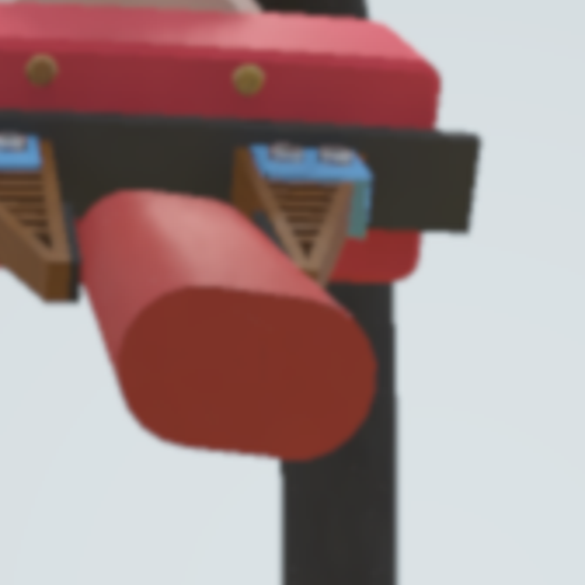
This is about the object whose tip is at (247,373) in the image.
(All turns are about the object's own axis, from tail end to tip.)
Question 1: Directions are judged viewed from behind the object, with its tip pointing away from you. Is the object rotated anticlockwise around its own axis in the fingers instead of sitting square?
yes
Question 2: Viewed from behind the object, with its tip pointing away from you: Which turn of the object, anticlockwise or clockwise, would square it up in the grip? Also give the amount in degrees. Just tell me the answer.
5° clockwise
